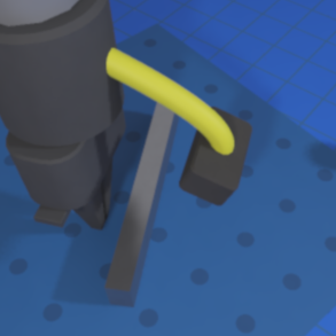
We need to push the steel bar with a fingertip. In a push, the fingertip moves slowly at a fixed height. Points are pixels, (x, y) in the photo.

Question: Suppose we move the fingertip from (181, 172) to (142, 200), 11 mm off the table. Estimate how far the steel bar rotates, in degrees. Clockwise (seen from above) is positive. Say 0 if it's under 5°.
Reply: 0
